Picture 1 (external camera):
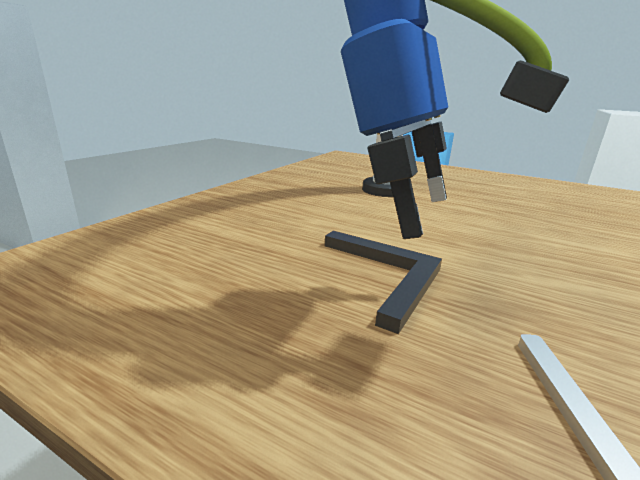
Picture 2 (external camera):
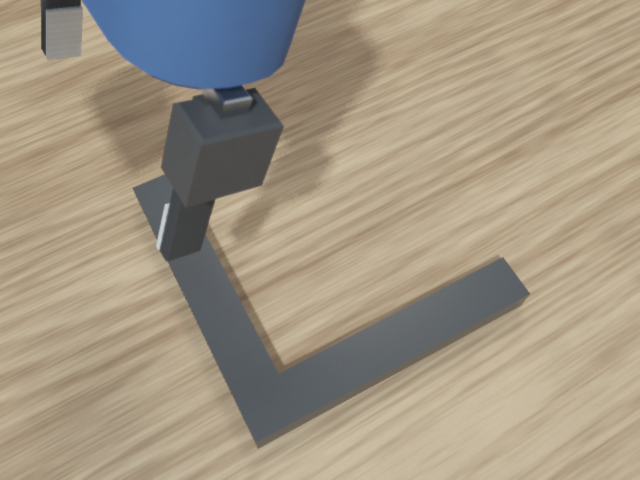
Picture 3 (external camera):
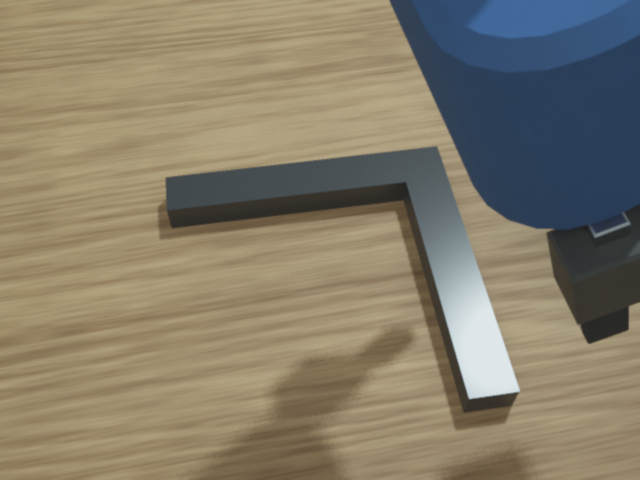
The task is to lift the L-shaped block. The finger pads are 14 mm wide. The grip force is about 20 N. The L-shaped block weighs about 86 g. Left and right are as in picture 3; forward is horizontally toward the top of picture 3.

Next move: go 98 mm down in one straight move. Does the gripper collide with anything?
Yes.
